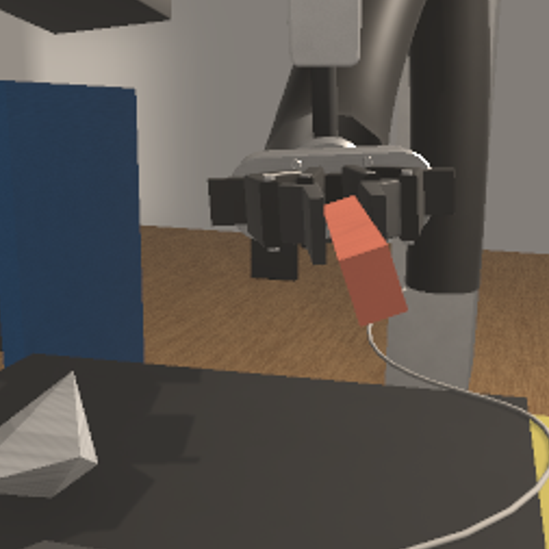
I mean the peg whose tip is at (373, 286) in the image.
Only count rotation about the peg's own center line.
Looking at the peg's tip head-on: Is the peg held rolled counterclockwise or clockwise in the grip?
Counterclockwise

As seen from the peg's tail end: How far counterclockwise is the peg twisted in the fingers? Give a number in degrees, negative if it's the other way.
-15

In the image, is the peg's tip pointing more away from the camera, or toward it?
Toward

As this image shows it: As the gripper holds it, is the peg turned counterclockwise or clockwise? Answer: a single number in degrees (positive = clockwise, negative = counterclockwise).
-15

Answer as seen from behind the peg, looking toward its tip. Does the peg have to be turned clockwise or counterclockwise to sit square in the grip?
Counterclockwise
